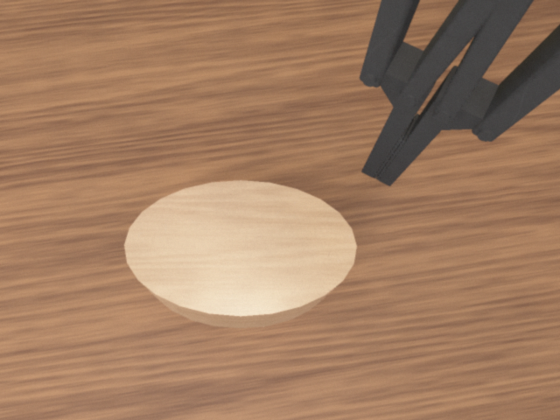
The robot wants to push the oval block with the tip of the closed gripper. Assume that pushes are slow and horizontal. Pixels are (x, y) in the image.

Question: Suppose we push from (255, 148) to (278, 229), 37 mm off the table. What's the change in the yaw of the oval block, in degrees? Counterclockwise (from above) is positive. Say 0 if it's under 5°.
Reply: -29

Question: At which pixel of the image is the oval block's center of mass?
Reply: (240, 259)
